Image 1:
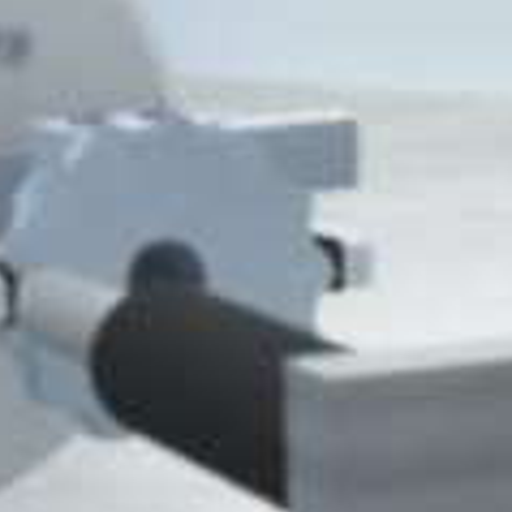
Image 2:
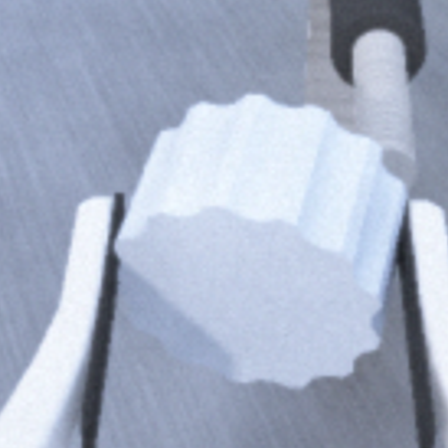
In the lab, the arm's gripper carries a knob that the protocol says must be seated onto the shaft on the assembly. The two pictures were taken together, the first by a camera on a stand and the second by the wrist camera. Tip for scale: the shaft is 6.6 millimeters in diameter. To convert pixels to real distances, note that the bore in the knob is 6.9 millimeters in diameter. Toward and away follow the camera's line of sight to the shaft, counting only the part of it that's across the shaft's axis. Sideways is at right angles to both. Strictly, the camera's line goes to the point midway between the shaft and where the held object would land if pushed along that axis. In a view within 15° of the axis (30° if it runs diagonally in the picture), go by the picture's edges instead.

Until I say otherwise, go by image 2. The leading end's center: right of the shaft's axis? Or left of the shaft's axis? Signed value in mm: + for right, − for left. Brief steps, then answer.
Leading end at [277, 193], shaft at [387, 173]
Gap along the axis ≈ 5.4 mm
Pushed straight on, it lands at [278, 166]
Its miss has a component of 108.8 px left
Scale that way ≈ 8.84 px/mm
Offset = 108.8 / 8.84 = 12.3 mm
Answer: -12.3
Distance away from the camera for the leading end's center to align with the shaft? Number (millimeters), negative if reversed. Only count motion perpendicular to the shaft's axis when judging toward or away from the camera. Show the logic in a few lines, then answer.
Image 2: leading end at [277, 193], shaft at [387, 173]
Image 1: leading end at [166, 278], shaft at [51, 307]
Let g be the gap along the axis, d the offset away from image 2's camera, and s the offset to the right in image 2
s ≈ -12.3 mm
In image 2 it looks 1.2 mm out along the axis: 0.57 g + 0.82 d + 0.06 s = 1.2
In image 1 it looks -8.0 mm out along the axis: 0.35 g - 0.4 d + 0.85 s = -8.0
Solving: g = 5.4 mm, d = -1.4 mm
Answer: 1.4
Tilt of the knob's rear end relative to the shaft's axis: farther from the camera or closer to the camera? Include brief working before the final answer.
Leading end at [277, 193]
10 mm back along its center line: [256, 261]
If it were straight, that would be at [275, 249]
The difference has a component of 14.7 px farther from the camera
At about 7.51 px/mm, that's 14.7 / 7.51 = 2.0 mm
Its rear end leans asin(2.0 / 10) = 12° that way, so its leading end points closer to the camera
Answer: Farther
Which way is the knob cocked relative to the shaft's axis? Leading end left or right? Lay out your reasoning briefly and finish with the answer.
Leading end at [277, 193]
10 mm back along its center line: [256, 261]
If it were straight, that would be at [275, 249]
The difference has a component of 20.0 px left
At about 9.49 px/mm, that's 20.0 / 9.49 = 2.1 mm
Its rear end leans asin(2.1 / 10) = 12° that way, so its leading end points right
Answer: Right
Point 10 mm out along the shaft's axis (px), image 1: [15, 291]
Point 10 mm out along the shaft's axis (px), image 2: [391, 226]
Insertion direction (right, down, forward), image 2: [0.05, -0.62, 0.79]
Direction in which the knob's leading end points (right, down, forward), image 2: [0.25, -0.75, 0.62]
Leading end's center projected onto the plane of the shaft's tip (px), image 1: [188, 287]
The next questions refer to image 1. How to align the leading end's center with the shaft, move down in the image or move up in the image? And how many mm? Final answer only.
6.2 mm down
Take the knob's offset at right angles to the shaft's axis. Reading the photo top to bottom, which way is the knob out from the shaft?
Toward the top
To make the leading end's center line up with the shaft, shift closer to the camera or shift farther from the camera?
Closer
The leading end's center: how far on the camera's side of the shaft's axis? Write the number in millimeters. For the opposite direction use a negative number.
-10.7
